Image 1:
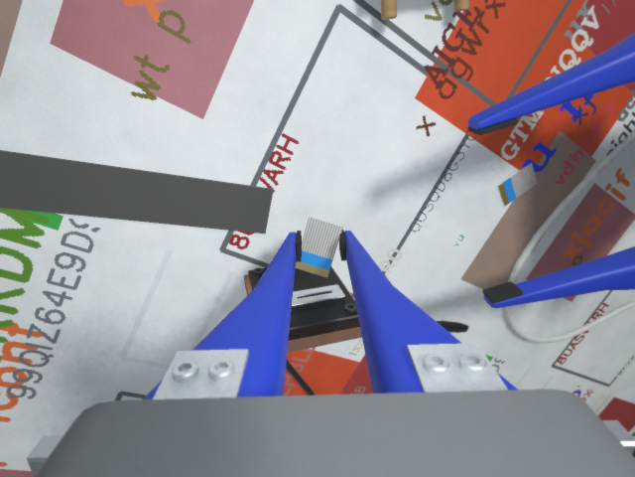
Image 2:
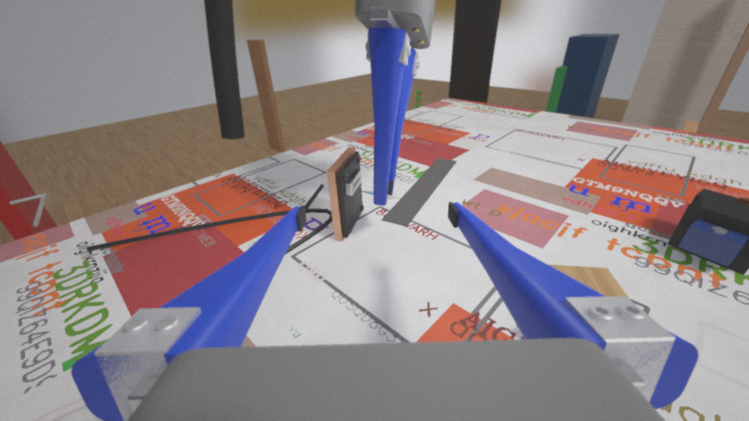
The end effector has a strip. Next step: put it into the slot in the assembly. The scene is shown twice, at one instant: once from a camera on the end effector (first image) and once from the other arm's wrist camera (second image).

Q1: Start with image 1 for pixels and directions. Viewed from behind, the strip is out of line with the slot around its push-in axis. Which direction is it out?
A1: Clockwise
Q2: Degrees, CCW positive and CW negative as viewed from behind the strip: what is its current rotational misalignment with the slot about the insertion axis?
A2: -24°
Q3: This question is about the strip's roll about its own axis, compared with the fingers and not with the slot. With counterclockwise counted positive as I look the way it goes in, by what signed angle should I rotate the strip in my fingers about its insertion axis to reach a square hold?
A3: 7°
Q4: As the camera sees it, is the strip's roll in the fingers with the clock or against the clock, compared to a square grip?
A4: with the clock
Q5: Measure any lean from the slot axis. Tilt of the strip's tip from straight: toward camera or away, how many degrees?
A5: Toward, 5°
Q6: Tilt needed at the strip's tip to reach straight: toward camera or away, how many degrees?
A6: Away, 5°
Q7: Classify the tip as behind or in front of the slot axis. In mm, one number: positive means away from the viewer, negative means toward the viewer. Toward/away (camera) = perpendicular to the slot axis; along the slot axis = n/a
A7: 7
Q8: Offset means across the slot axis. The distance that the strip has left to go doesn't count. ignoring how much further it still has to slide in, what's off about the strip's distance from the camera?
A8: it's too far
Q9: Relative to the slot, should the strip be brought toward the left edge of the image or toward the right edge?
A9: It should be brought toward the right edge.
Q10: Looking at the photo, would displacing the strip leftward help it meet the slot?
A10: No
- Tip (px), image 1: (311, 272)
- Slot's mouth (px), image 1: (314, 294)
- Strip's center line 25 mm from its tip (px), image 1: (324, 227)
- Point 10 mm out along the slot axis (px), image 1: (314, 276)
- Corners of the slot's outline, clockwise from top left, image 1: (296, 296), (331, 290), (332, 292), (297, 298)
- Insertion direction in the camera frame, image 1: [0.01, 0.91, 0.41]
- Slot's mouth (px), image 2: (356, 182)
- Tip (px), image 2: (366, 191)
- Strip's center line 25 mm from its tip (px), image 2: (392, 197)
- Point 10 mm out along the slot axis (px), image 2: (368, 183)
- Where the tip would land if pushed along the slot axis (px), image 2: (357, 190)
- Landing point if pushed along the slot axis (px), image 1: (311, 286)
